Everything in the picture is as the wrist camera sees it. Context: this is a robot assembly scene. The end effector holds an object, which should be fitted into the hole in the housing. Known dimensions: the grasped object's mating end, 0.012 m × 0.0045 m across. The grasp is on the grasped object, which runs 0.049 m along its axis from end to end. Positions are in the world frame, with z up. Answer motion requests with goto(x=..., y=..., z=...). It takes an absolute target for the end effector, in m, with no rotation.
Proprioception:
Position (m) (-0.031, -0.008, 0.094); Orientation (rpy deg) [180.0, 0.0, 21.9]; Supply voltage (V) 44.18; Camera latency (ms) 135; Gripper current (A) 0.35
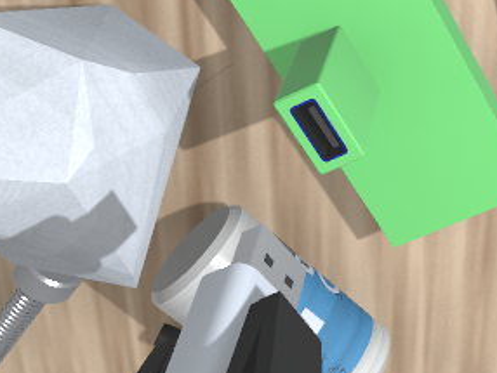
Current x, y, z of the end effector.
(-0.031, -0.008, 0.094)

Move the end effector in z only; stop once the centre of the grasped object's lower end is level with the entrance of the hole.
goto(x=-0.031, y=-0.008, z=0.059)

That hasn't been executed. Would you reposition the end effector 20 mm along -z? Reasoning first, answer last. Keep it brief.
Now at (-0.031, -0.008, 0.094)
Move by (0.000, 0.000, -0.020)
x: -0.031 + 0.000 = -0.031
y: -0.008 + 0.000 = -0.008
z: 0.094 - 0.020 = 0.074
So: goto(x=-0.031, y=-0.008, z=0.074)
